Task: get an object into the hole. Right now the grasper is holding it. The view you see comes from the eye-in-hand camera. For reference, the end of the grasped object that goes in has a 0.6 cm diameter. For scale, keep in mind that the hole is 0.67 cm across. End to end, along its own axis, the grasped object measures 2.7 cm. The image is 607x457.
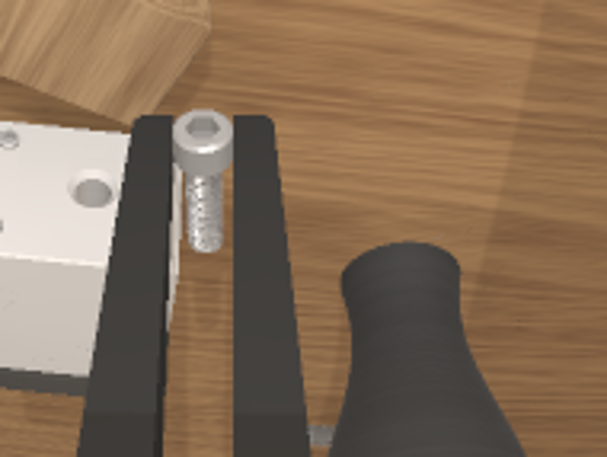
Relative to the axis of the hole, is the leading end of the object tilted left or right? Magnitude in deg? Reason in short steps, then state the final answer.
Leading end at [205, 240]
20 mm back along its center line: [203, 160]
If it were straight, that would be at [221, 161]
The difference has a component of 18.0 px left
At about 6.38 px/mm, that's 18.0 / 6.38 = 2.8 mm
Its tail end leans asin(2.8 / 20) = 8° that way, so its leading end points right
Answer: right, 8°

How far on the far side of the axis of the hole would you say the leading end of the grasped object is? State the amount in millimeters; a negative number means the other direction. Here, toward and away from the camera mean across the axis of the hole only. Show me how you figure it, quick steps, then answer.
Leading end at [205, 240], hole at [93, 188]
Gap along the axis ≈ 2.0 mm
Pushed straight in, it lands at [204, 247]
Its miss has a component of 44.7 px towards the camera
Scale that way ≈ 4.38 px/mm
Offset = 44.7 / 4.38 = 10.2 mm
Answer: -10.2
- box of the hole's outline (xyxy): [74, 174, 111, 202]
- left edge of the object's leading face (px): [188, 239]
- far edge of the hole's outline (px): [95, 174]
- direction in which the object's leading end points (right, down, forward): [0.00, 0.72, 0.69]
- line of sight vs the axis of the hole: 41°
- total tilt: 8°
